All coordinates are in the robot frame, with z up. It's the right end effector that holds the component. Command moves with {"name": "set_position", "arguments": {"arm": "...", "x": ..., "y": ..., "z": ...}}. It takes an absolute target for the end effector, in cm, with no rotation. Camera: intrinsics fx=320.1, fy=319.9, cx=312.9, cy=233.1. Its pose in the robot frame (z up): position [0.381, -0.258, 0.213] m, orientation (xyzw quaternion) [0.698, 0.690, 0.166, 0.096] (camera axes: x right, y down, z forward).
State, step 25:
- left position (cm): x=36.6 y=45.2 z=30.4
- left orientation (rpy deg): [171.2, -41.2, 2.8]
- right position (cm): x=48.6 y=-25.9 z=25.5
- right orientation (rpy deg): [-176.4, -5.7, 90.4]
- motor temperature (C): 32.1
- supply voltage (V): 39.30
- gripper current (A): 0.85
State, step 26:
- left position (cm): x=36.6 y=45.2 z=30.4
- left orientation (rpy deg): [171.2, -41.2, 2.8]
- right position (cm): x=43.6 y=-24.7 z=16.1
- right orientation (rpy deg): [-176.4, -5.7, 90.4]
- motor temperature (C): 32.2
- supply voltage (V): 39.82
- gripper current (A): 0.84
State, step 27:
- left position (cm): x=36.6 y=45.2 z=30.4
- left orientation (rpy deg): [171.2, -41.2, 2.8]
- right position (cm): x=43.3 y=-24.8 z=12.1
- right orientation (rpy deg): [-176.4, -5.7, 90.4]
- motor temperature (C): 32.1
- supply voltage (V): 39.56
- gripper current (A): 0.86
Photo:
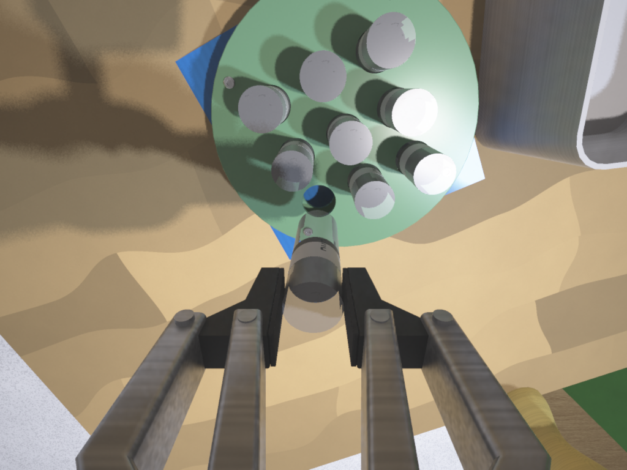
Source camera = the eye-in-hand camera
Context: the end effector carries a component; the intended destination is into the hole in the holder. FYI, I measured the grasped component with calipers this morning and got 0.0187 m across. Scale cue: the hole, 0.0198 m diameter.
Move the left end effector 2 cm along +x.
{"name": "set_position", "arguments": {"arm": "left", "x": 38.6, "y": 45.2, "z": 30.4}}
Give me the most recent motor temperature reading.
32.1 C
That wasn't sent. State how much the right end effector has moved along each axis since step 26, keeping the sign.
x=-0.3 y=-0.1 z=-4.0
